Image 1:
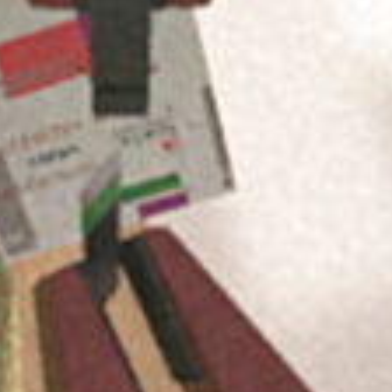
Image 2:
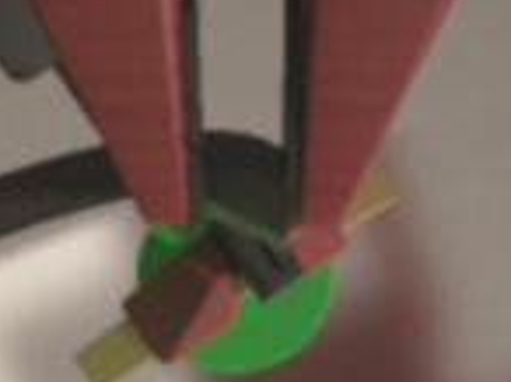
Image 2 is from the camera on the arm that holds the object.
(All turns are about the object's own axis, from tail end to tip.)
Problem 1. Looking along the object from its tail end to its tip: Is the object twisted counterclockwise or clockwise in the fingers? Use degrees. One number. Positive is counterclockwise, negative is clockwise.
-29
